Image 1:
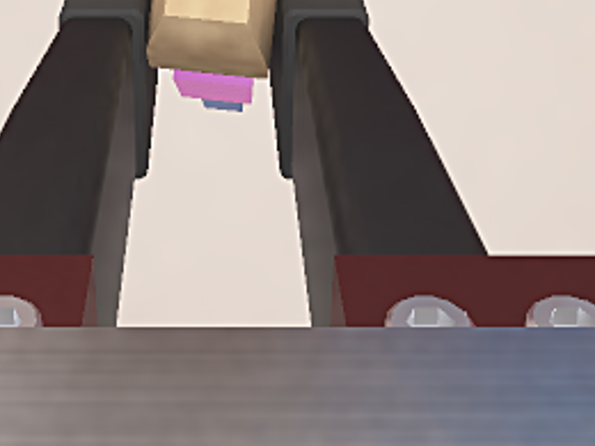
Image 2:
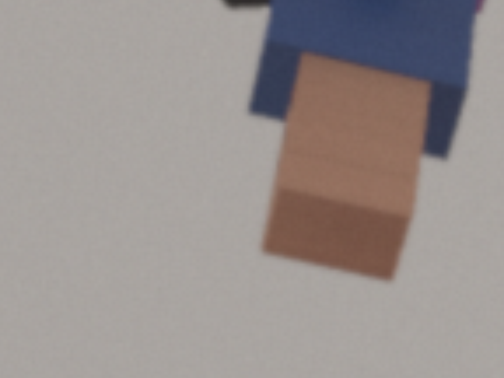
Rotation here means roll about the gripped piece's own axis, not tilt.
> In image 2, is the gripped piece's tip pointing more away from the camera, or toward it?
toward

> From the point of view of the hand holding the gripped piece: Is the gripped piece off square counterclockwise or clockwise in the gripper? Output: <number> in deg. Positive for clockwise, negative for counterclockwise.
6.5
